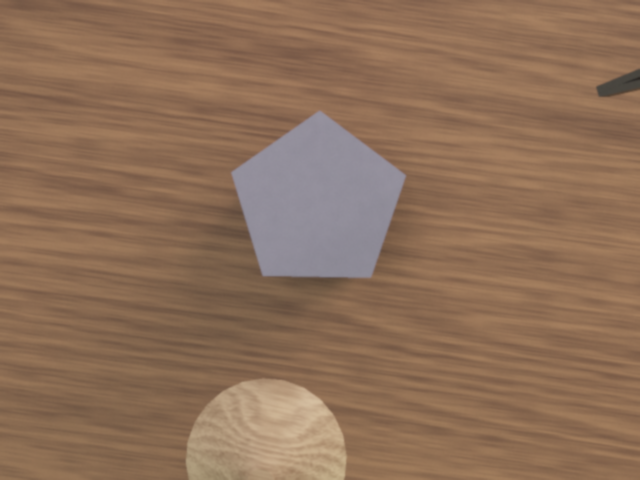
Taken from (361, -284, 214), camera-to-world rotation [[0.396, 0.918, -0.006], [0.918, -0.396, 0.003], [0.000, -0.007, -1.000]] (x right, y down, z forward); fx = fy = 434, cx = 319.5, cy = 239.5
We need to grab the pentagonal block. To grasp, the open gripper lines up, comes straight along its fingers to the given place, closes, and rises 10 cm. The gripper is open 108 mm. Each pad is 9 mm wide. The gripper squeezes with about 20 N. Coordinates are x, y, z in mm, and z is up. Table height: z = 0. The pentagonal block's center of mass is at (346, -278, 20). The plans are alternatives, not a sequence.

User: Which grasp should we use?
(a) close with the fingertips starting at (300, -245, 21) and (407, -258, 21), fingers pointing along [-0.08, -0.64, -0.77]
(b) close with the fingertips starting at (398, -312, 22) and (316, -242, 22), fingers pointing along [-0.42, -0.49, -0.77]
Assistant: (b)

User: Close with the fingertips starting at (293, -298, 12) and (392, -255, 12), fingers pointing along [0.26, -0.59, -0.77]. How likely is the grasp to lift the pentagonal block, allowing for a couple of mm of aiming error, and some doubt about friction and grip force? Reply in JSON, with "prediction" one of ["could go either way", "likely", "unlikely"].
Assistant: {"prediction": "likely"}

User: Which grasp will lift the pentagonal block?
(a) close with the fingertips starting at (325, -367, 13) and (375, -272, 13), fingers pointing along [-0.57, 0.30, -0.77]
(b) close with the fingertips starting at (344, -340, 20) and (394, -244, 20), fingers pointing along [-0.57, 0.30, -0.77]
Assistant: (b)
